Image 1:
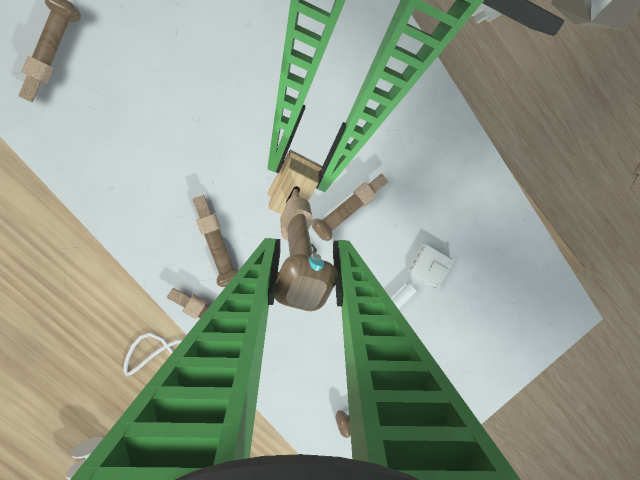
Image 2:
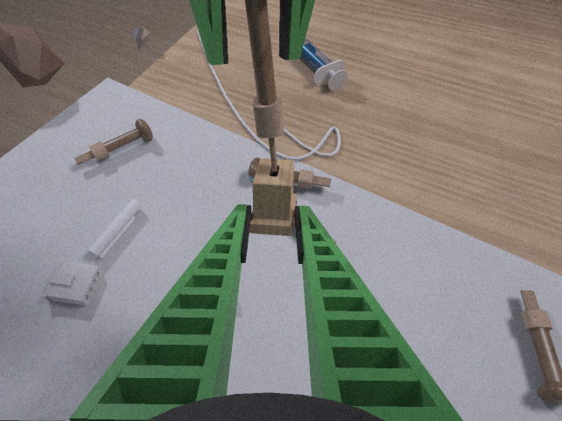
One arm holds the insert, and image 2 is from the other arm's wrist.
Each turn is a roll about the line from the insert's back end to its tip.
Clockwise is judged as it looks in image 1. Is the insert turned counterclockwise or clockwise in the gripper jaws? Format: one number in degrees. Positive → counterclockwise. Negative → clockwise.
-21.0
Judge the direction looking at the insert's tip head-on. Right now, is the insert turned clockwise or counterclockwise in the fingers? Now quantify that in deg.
Counterclockwise, 21.0°
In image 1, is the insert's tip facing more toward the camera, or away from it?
Away
